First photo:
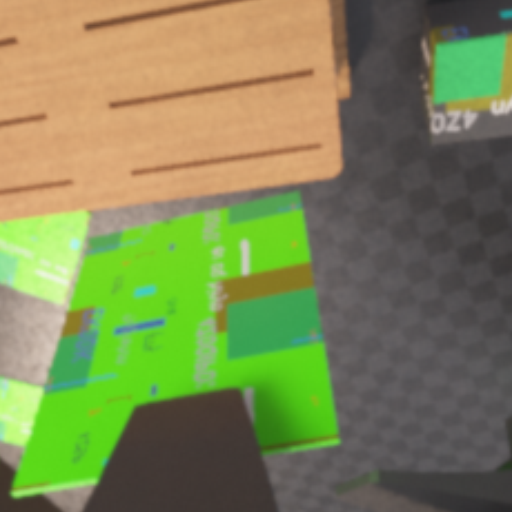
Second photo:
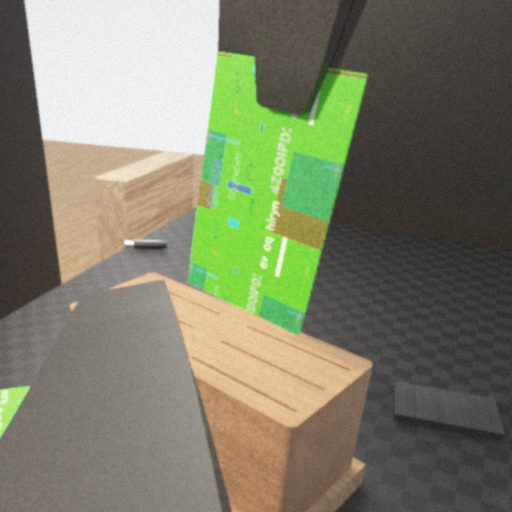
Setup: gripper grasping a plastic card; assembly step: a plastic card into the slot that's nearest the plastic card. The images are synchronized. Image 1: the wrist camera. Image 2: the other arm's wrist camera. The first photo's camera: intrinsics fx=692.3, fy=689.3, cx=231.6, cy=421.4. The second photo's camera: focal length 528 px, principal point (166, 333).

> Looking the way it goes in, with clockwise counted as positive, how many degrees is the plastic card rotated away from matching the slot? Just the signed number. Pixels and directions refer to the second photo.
-3
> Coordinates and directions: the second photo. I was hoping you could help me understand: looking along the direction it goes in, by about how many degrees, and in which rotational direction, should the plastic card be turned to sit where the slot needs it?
3° clockwise
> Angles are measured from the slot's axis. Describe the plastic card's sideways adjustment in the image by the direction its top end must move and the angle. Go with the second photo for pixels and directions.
Left, 7°
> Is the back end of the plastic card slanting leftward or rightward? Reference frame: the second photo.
It slants rightward.
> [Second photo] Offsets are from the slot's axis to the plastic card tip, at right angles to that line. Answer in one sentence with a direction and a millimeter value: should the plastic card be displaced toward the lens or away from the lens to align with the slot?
It should be displaced 5.0 mm toward the lens.
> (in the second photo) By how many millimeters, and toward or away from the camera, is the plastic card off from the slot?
5.0 mm away from the camera.
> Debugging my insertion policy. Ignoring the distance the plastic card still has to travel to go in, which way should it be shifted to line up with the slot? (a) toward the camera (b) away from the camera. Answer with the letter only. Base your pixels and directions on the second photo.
a
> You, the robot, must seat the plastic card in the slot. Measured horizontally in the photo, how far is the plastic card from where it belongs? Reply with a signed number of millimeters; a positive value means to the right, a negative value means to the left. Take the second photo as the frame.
-2.1 mm
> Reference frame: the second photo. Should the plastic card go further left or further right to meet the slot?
right
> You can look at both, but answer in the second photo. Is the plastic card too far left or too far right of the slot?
left
